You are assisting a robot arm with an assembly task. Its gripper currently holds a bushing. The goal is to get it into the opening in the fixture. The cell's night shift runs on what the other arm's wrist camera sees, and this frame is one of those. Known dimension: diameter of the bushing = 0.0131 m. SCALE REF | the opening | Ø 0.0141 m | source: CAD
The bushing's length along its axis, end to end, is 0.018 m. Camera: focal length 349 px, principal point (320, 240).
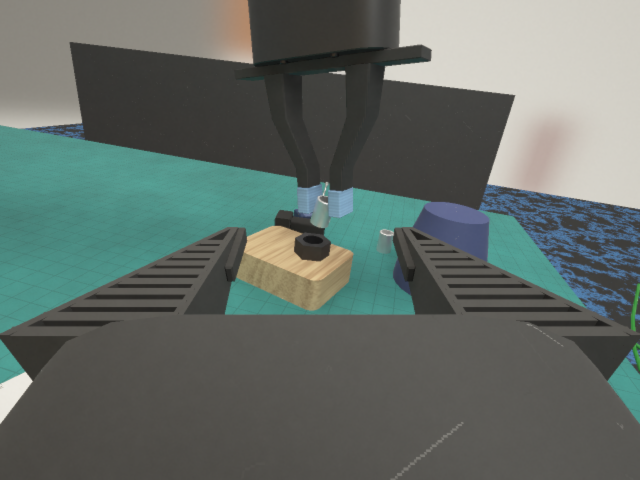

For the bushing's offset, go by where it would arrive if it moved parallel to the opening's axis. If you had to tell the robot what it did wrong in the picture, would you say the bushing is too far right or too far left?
I'd say it's too far right.

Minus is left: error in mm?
3 mm

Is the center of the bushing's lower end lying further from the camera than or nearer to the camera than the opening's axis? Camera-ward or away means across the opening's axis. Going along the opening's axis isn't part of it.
further

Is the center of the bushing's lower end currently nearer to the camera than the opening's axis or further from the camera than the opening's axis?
further

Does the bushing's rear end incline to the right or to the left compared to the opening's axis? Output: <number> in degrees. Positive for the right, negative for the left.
10

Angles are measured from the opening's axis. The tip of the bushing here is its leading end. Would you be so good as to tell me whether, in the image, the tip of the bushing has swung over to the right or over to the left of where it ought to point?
It has swung 10° over to the left.

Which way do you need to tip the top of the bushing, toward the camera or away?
away

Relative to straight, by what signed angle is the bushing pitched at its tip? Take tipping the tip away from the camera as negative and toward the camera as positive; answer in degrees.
-5°

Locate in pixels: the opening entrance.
(313, 239)

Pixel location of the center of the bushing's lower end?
(319, 222)

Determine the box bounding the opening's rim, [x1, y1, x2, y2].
[303, 235, 323, 244]

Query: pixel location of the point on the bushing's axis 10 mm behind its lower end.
(323, 210)

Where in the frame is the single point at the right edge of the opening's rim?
(323, 240)

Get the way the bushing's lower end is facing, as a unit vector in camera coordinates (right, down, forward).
[-0.27, 0.83, 0.49]

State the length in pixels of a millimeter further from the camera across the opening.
0.6

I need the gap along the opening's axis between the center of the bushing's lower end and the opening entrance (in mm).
11

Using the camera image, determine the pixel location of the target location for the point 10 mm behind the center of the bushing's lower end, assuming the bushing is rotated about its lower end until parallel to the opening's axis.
(321, 209)

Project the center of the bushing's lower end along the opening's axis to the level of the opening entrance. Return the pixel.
(317, 237)
